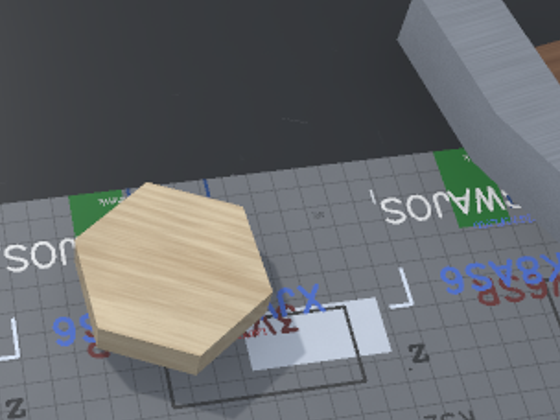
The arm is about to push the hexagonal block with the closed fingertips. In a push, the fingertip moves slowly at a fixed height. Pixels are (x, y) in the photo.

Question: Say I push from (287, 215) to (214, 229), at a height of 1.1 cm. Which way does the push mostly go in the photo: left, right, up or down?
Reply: left

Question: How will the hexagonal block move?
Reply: It slides, and turns counterclockwise by about 20° (seen from above).
